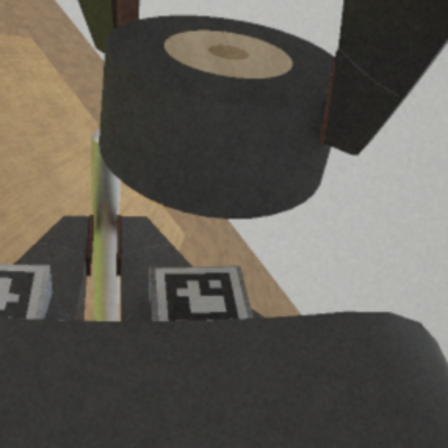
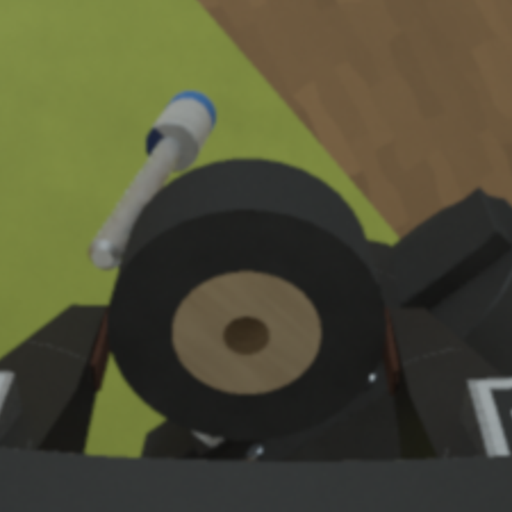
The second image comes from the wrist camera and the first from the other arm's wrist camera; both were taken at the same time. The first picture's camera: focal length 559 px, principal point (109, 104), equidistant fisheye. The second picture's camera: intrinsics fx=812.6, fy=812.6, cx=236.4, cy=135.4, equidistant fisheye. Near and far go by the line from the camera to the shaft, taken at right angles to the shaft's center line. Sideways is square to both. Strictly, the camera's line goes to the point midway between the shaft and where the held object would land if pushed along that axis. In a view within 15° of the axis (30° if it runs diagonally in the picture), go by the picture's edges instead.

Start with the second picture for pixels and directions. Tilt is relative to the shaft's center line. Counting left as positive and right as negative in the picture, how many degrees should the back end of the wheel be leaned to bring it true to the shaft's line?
7°

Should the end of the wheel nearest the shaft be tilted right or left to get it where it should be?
right

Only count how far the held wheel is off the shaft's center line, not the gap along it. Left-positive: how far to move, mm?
27 mm

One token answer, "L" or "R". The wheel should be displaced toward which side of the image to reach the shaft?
L

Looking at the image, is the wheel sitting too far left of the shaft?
No

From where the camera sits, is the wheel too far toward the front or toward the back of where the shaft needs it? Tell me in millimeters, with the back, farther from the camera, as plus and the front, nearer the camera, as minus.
-13 mm
